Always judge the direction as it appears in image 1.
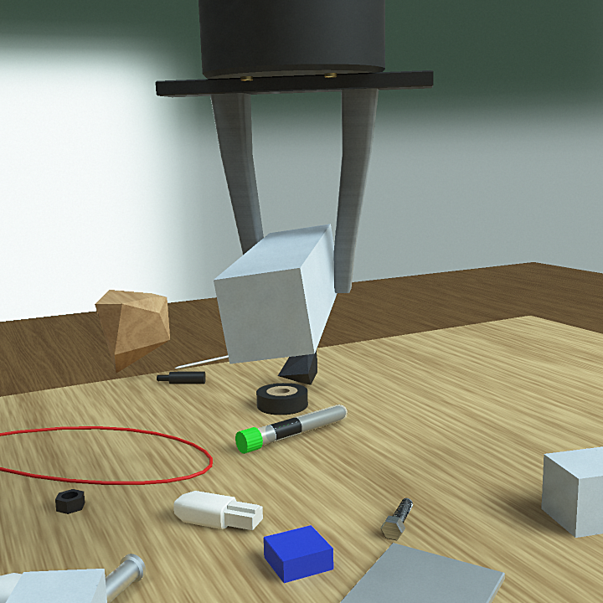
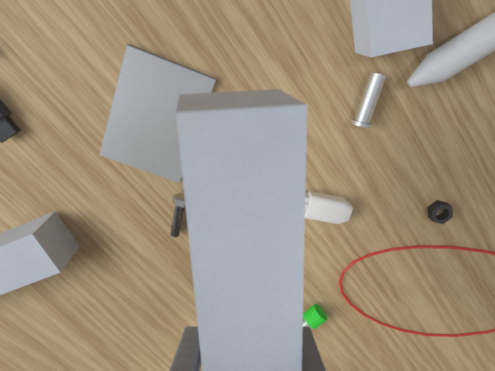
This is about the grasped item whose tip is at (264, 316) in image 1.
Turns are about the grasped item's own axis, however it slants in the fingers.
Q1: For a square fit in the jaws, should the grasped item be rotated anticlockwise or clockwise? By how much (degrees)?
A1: clockwise, 8.0°
